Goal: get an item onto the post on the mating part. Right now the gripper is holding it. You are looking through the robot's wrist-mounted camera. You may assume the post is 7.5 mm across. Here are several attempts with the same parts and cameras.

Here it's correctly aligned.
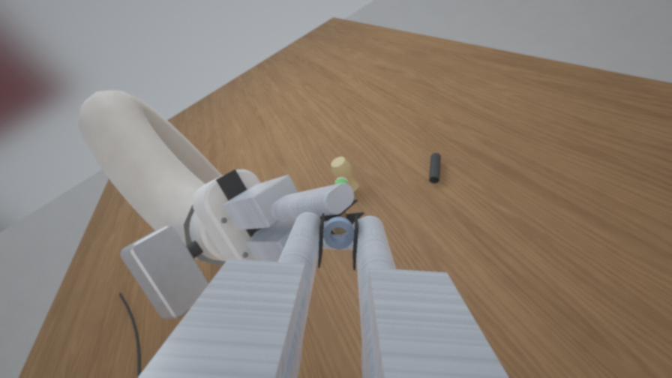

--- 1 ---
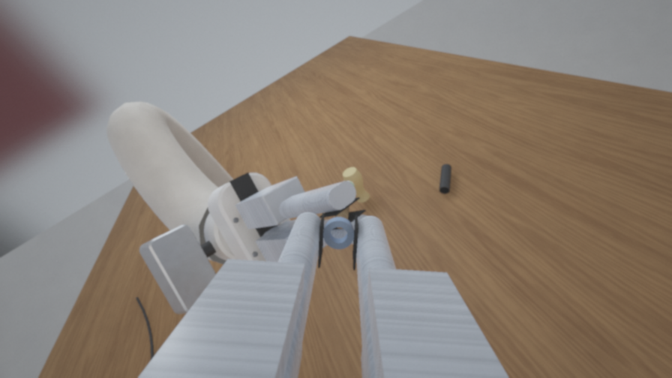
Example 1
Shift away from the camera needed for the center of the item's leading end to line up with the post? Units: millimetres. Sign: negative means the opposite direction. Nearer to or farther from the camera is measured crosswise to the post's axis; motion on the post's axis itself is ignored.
0.1
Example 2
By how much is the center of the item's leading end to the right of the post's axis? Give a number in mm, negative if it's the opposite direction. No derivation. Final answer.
0.1
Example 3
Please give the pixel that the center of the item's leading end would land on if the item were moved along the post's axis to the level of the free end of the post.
(340, 223)
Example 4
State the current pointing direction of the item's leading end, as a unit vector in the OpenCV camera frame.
[0.03, -0.26, 0.96]
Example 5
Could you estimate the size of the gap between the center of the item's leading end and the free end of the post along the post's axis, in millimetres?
12.4 mm
